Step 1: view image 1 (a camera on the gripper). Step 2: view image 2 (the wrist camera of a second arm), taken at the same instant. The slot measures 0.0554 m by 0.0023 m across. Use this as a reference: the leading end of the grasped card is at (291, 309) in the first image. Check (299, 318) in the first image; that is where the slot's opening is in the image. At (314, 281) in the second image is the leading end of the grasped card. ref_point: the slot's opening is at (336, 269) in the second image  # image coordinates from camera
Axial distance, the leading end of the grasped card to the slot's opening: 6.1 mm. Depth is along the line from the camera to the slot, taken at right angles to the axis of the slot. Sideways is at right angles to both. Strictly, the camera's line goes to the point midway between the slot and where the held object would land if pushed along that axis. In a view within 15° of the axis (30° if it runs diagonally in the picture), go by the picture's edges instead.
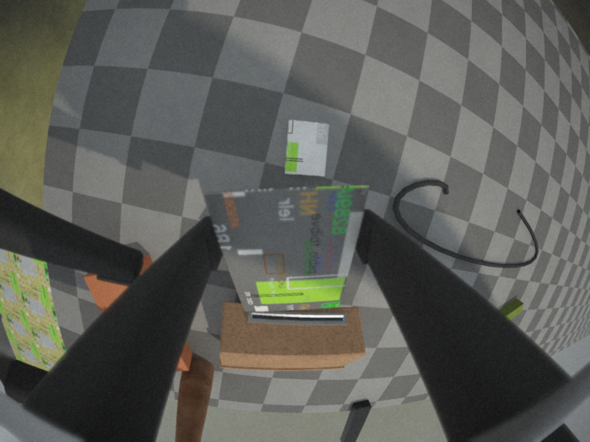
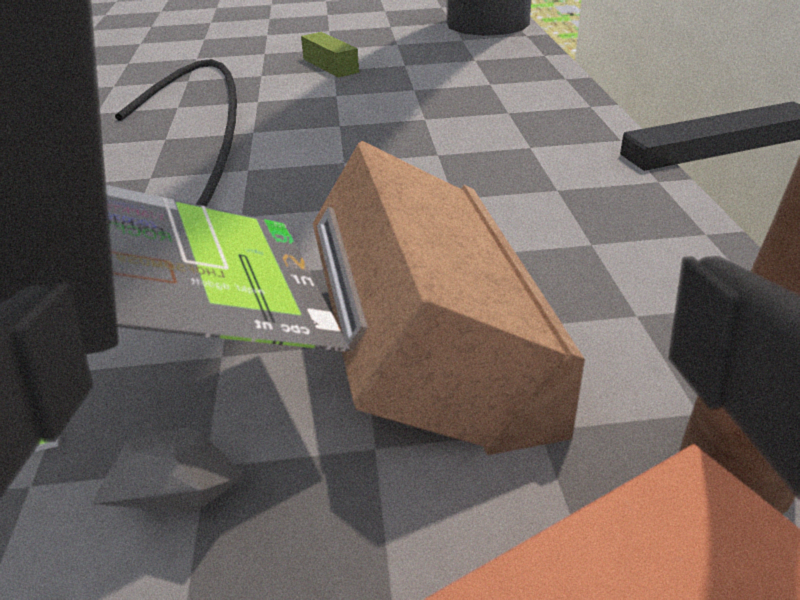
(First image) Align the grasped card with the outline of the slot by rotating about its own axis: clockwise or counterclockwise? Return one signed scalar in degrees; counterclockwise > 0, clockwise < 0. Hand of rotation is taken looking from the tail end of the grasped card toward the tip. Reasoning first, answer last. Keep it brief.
Across its tip, its midline runs from (247, 310) to (336, 306)
Matched to the slot, that would run from (247, 310) to (336, 306)
So it's rolled about 0°
Answer: 0
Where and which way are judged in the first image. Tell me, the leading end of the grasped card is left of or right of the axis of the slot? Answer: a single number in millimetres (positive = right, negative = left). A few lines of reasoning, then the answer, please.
Tip at (291, 309), slot at (299, 318)
Gap along the axis ≈ 6.1 mm
Pushed straight in, it lands at (289, 313)
Its miss has a component of 10.8 px left
Scale that way ≈ 1.69 px/mm
Offset = 10.8 / 1.69 = 6.4 mm
Answer: -6.4
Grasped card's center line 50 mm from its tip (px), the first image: (289, 257)
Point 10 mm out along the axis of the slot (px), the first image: (303, 312)
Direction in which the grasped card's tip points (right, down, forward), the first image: [0.01, 0.70, 0.71]
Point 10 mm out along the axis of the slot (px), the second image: (303, 256)
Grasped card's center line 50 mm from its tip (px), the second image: (117, 248)
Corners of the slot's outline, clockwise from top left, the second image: (325, 217), (354, 327), (349, 334), (321, 223)
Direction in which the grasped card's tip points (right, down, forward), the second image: [0.80, 0.13, 0.59]
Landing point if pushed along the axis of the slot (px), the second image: (334, 289)
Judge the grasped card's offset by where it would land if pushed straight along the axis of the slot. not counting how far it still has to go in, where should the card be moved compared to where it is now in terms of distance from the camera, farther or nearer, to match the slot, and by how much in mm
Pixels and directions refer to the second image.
farther, 3.9 mm
